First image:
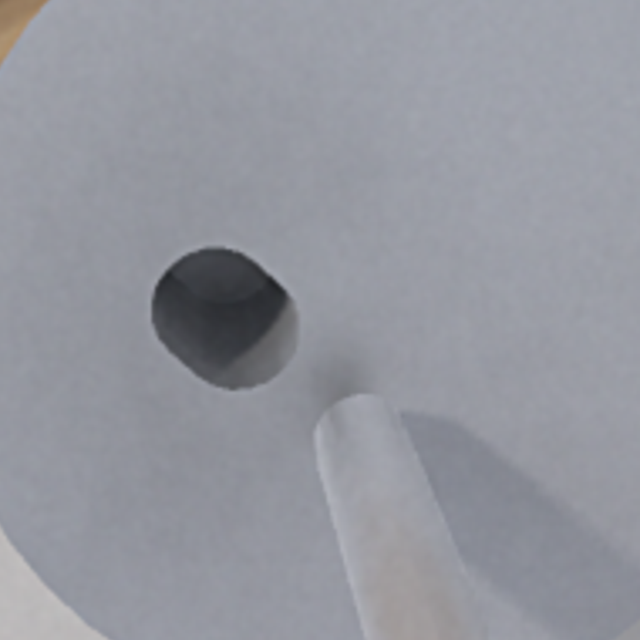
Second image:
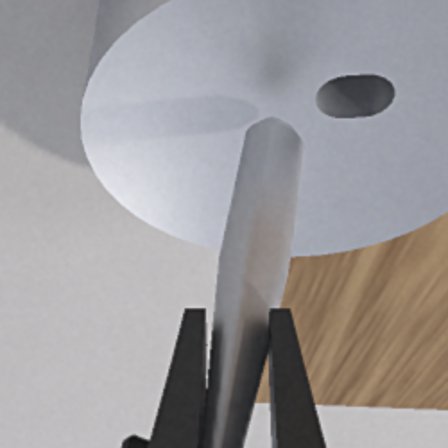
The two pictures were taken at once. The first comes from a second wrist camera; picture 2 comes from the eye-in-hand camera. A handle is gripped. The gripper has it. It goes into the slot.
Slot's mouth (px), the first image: x=226, y=319
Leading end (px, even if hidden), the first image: x=355, y=430
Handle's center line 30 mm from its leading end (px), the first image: x=417, y=612
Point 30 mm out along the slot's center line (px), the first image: x=241, y=416
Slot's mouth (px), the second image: x=355, y=97
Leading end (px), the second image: x=277, y=129
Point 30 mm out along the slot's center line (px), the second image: x=371, y=211
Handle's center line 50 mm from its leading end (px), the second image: x=241, y=335
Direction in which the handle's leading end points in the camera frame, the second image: [0.15, -0.75, 0.65]
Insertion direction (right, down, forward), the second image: [-0.01, -0.80, 0.59]
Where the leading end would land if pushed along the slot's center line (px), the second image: x=276, y=106
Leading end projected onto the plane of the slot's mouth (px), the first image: x=347, y=409

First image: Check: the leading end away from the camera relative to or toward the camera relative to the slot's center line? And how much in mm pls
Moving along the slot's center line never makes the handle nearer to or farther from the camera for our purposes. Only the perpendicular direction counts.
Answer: Away, 14 mm

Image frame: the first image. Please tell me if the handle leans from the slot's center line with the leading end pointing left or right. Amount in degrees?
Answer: 0°

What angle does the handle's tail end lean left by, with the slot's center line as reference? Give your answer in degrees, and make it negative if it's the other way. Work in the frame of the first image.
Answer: 0

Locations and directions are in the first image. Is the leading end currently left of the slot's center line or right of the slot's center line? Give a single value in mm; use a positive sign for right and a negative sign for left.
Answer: 10

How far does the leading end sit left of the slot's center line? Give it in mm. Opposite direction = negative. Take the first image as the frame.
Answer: -10

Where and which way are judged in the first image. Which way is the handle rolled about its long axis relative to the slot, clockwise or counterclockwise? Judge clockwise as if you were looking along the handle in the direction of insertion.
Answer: Clockwise

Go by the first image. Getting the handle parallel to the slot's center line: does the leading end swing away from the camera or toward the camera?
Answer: Away

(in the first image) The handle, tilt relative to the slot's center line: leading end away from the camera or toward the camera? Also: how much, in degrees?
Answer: Toward, 10°

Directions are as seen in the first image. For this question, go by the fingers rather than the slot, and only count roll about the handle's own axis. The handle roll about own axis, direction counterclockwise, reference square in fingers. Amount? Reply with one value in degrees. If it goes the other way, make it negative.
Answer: -31
